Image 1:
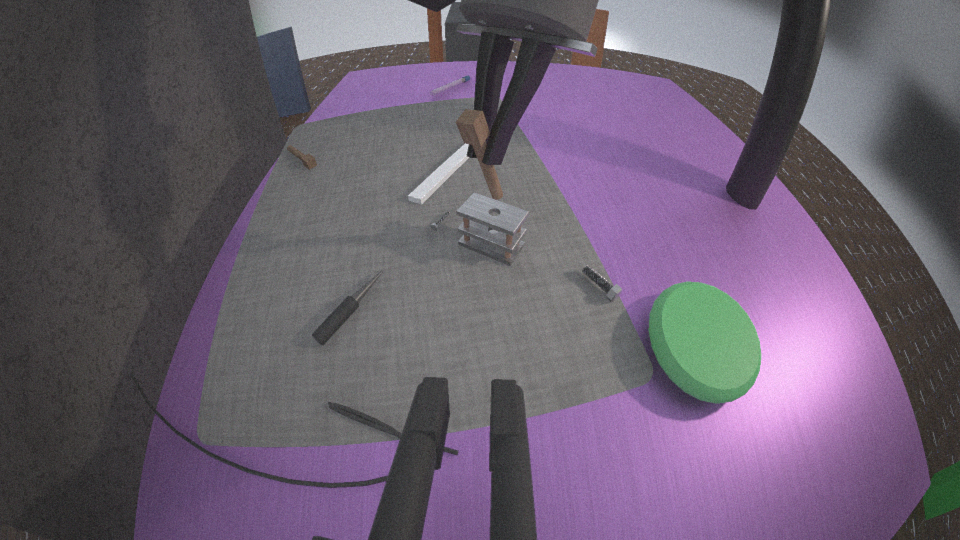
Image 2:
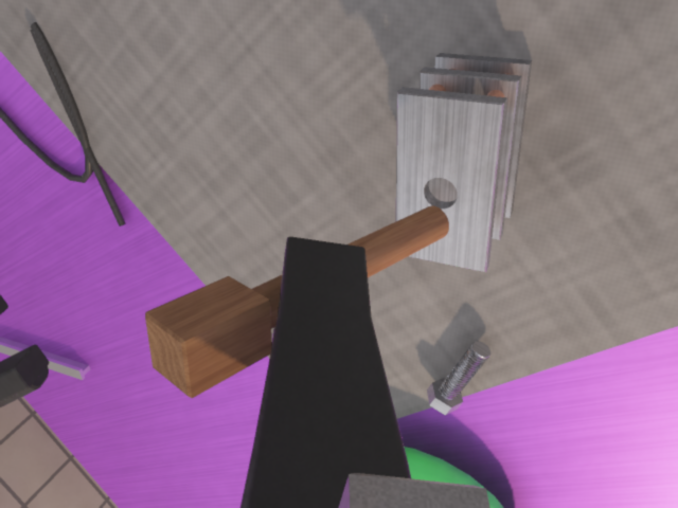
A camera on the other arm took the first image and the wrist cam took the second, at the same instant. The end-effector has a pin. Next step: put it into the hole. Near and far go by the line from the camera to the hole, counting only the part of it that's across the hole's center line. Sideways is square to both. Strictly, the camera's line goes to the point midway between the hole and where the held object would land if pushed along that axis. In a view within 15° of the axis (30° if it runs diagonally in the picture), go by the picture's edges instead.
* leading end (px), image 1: (497, 195)
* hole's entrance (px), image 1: (494, 212)
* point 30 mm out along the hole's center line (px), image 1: (495, 180)
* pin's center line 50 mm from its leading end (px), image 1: (481, 148)
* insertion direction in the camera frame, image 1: [0.00, 0.65, 0.76]
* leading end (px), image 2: (434, 222)
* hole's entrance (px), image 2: (440, 193)
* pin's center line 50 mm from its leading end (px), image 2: (287, 295)
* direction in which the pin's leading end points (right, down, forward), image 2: [0.69, -0.33, 0.64]
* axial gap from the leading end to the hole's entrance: 14.8 mm
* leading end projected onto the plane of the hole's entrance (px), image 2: (451, 196)
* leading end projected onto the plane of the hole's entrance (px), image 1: (496, 210)
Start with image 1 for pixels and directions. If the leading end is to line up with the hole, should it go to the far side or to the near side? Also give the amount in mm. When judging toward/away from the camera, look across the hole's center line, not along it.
near side, 2.5 mm
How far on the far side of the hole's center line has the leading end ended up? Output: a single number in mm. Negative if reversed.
2.5
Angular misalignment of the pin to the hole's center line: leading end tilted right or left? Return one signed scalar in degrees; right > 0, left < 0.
14
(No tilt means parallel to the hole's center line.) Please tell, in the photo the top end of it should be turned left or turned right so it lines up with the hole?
right
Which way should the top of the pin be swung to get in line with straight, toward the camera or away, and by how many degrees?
Away from the camera, 15°
